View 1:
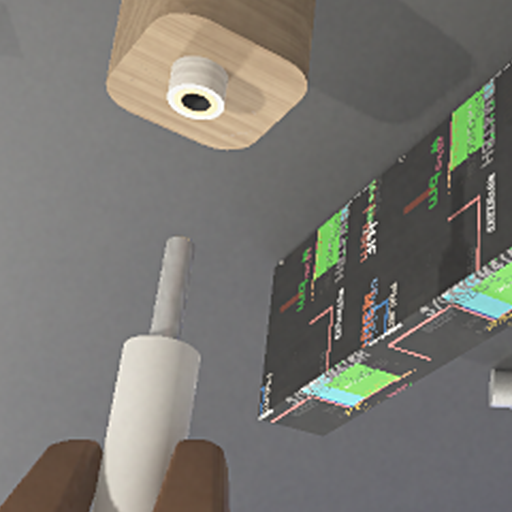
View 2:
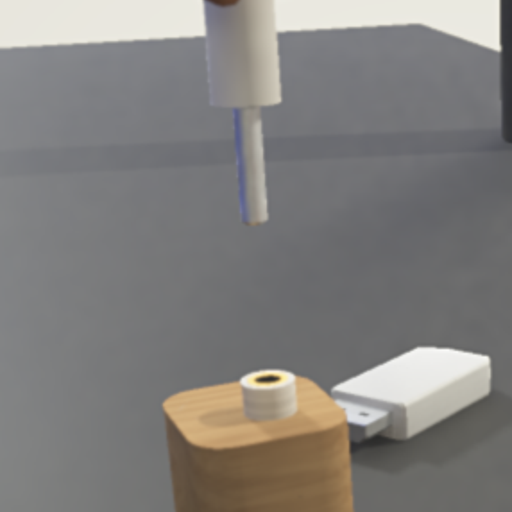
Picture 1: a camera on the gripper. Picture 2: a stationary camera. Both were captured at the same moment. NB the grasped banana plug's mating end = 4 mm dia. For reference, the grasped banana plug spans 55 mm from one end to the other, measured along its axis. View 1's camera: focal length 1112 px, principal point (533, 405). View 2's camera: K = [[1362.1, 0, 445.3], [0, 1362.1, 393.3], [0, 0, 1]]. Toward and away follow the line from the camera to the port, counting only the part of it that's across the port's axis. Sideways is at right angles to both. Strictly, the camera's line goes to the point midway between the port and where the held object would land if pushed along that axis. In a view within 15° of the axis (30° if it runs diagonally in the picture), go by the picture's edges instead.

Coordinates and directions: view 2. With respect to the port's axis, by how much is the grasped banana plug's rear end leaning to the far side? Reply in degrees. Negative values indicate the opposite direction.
1
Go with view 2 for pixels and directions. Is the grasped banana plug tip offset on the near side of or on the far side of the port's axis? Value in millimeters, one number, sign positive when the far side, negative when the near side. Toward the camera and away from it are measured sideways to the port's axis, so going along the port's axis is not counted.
-2
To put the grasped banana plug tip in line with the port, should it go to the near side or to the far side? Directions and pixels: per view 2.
Far side
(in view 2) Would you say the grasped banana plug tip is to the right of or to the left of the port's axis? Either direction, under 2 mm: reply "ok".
ok
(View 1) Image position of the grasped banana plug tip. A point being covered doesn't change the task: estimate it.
(181, 241)
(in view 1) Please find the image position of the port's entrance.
(195, 102)
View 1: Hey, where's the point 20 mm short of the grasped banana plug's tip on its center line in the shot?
(160, 365)
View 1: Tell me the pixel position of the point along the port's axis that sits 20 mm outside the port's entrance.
(179, 211)
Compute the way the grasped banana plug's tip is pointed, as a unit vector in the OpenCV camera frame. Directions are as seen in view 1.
[0.02, -0.92, 0.40]
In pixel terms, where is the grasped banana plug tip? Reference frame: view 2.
(254, 223)
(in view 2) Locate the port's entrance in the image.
(267, 379)
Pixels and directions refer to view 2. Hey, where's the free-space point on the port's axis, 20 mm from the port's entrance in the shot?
(257, 257)
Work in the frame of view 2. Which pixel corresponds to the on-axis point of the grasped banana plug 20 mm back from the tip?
(244, 88)
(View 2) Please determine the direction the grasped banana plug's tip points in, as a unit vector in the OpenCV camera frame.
[0.02, 0.94, 0.33]
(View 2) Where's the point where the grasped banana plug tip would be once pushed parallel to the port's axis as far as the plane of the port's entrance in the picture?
(268, 382)
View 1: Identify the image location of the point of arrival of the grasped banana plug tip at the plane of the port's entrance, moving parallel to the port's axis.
(203, 98)
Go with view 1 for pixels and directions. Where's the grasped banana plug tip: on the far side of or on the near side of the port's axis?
Near side
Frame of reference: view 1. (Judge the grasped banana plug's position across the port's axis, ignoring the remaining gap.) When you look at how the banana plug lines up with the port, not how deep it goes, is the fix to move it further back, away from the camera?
Yes
